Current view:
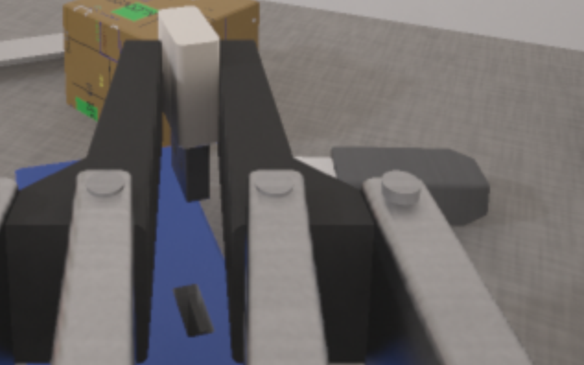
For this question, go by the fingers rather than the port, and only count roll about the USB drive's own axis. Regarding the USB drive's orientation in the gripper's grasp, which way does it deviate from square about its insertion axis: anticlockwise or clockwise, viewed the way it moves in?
Anticlockwise

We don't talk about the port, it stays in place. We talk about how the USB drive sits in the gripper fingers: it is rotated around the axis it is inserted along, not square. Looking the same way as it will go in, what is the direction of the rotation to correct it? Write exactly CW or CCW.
CW

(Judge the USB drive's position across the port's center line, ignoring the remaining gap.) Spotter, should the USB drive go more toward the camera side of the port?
Yes

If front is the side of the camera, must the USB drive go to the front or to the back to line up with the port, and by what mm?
To the front, 2 mm.

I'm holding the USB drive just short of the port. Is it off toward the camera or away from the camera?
It's off away from the camera.
